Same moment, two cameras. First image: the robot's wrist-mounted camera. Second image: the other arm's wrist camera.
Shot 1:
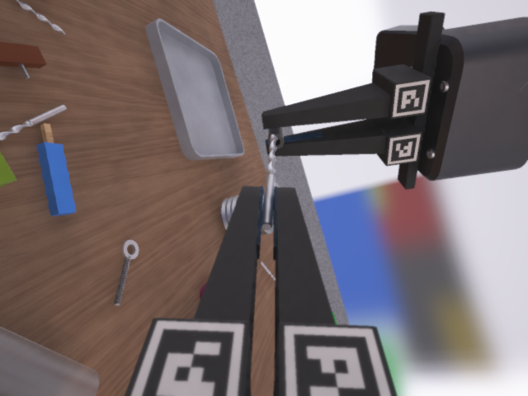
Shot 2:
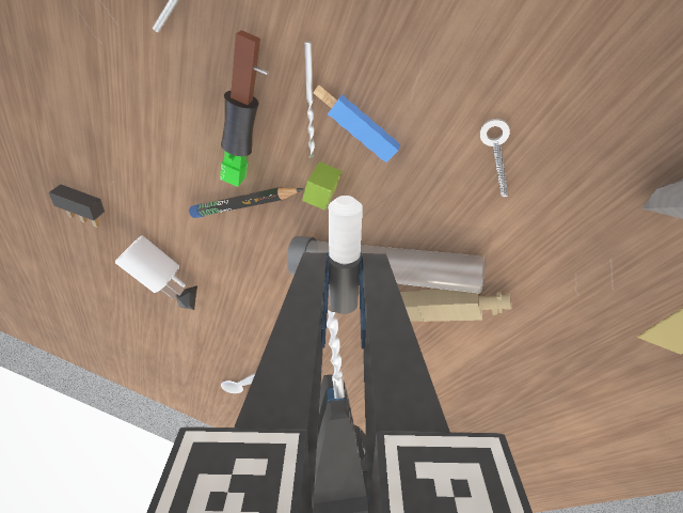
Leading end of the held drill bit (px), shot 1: (274, 136)
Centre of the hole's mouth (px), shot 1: (276, 142)
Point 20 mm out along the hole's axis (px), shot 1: (276, 160)
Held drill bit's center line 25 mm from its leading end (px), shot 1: (271, 164)
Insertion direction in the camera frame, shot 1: [0.03, -0.58, 0.82]
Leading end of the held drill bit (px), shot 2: (330, 308)
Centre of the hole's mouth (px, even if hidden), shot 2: (343, 304)
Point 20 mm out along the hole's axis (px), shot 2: (343, 349)
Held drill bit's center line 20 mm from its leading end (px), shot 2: (334, 349)
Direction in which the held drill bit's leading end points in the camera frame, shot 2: [-0.05, -0.76, -0.64]
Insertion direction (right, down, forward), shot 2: [0.01, -0.79, -0.61]
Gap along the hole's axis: 2.2 mm
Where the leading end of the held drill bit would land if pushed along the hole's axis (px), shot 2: (330, 303)
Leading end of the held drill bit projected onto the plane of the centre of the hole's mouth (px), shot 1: (274, 135)
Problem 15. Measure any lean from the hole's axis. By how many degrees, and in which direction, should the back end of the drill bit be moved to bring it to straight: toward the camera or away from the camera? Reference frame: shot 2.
3°, toward the camera
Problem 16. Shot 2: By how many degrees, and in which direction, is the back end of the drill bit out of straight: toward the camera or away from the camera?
3°, away from the camera
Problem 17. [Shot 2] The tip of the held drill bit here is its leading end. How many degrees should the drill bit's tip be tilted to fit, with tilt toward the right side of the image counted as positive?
3°
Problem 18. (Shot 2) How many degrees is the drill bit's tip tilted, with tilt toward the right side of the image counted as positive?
-3°
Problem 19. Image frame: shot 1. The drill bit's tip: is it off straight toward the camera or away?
Toward, by 4°.
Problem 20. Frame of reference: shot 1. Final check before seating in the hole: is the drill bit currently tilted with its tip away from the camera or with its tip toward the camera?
It is tilted with its tip 4° toward the camera.
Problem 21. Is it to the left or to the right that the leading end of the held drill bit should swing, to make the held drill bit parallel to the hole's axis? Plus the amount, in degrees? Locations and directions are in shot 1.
Left, 2°
